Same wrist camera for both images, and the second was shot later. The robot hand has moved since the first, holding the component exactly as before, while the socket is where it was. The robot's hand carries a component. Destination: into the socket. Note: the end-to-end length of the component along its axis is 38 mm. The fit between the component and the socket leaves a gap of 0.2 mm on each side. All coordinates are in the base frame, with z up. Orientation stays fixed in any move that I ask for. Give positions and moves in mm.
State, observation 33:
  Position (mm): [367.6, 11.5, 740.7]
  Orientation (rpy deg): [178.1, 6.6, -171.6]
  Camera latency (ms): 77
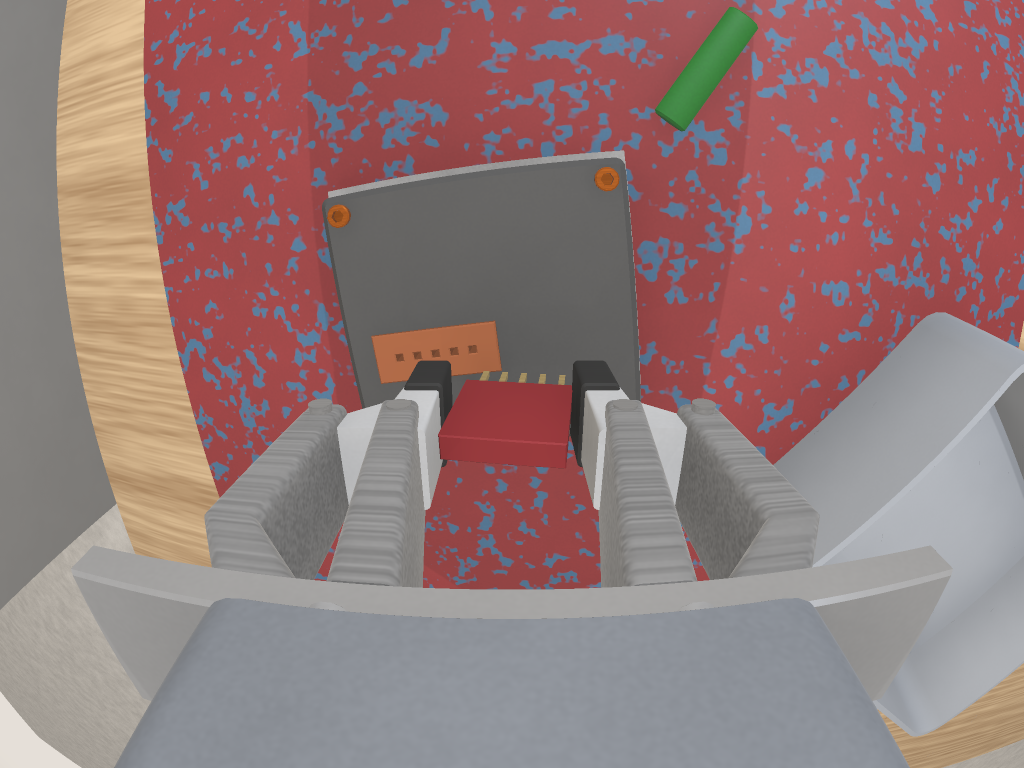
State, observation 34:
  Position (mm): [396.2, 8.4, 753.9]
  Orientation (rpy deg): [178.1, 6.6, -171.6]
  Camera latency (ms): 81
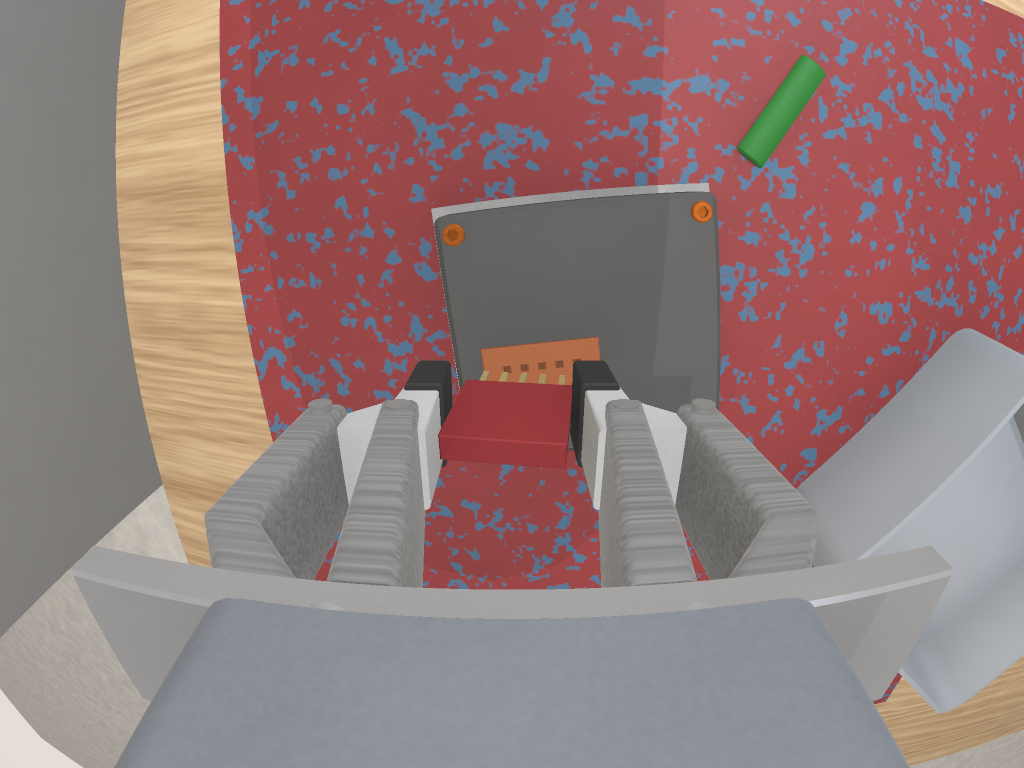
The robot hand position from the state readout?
[396.2, 8.4, 753.9]
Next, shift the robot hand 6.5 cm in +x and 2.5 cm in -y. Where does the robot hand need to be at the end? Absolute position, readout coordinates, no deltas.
[461.2, -16.6, 753.9]
